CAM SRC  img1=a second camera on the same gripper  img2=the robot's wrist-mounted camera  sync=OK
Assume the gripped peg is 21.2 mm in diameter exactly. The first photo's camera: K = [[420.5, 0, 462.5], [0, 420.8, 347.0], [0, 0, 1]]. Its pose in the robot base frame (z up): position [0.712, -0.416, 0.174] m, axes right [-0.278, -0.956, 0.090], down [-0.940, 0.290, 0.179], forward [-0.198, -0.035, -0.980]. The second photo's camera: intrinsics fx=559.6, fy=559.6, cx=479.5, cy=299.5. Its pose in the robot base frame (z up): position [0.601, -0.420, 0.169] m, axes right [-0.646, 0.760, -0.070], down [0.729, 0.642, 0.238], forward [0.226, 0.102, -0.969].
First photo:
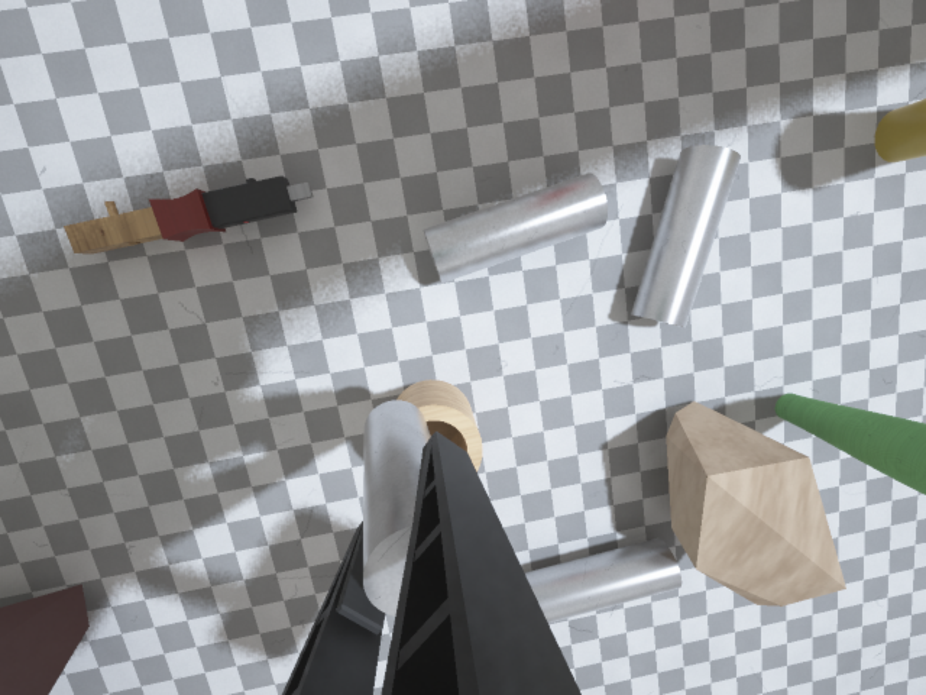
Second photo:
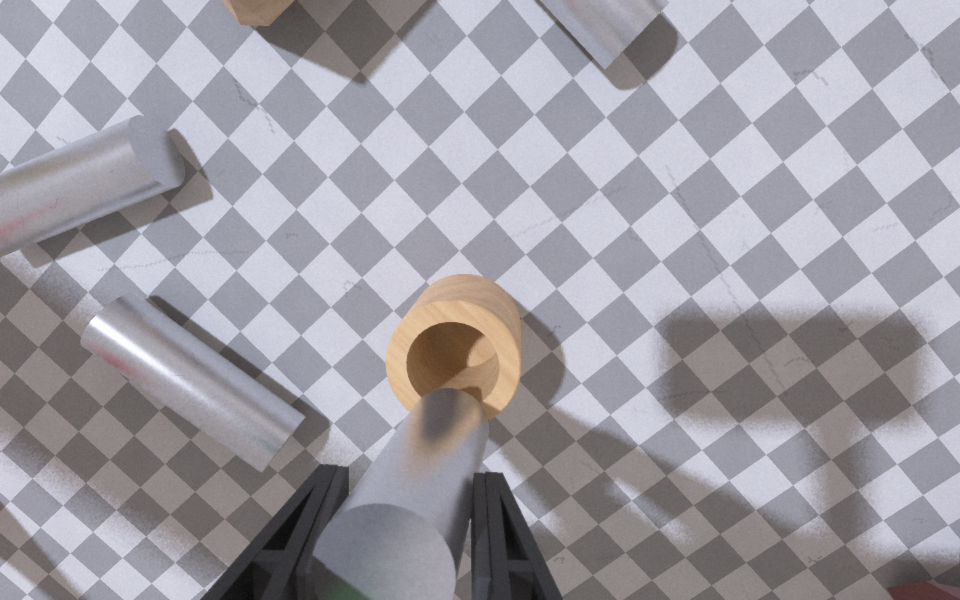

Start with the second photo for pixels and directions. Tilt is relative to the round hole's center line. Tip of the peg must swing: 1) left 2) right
1

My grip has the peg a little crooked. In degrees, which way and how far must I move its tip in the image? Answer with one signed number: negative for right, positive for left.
3°

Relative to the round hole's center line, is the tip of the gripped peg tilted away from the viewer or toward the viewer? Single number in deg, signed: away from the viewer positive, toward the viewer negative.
8

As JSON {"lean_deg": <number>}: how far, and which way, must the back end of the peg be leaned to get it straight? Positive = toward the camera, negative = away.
{"lean_deg": -8}

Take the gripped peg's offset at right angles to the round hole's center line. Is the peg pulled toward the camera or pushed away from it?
pushed
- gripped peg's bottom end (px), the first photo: (395, 429)
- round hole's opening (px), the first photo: (433, 452)
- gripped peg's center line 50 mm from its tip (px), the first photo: (410, 521)
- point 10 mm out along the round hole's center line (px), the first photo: (434, 465)
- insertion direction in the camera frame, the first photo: [-0.09, -0.18, 0.98]
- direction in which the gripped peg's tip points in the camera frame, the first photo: [-0.22, -0.24, 0.95]
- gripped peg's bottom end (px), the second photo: (448, 427)
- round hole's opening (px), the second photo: (452, 366)
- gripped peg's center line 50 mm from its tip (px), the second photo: (406, 521)
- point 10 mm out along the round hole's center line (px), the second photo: (447, 381)
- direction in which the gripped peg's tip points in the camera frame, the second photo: [0.09, -0.09, 0.99]
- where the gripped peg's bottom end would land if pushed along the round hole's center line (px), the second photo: (449, 424)
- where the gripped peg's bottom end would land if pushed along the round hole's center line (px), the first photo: (395, 427)

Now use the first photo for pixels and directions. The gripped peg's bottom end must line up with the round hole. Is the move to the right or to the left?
right

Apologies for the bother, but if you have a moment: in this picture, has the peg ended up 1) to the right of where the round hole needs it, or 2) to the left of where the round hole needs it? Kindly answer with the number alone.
2
